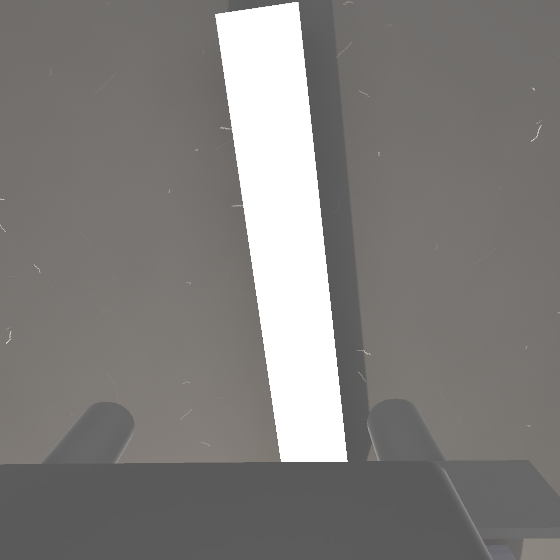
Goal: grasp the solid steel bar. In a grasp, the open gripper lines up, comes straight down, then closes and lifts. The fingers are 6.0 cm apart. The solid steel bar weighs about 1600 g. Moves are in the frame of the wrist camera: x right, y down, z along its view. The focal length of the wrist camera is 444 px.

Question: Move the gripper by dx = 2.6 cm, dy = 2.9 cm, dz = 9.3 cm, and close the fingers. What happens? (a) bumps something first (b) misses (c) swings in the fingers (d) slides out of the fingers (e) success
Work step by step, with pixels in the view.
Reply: Open fingertips: (254, 419) and (382, 418)
Their height above the table: 1.5 cm
Way in: clear.
The fingers overlap it by 1.3 cm from their tips.
Width at the pads: 2.9 cm
Once gripped, the pads press on it about 10° from head-on.
Weight: about 1600 g
Center of mass: (296, 318), 5.0 cm horizontally from the middle of where it's gripped
That's more twist than the pads can resist.
Answer: c
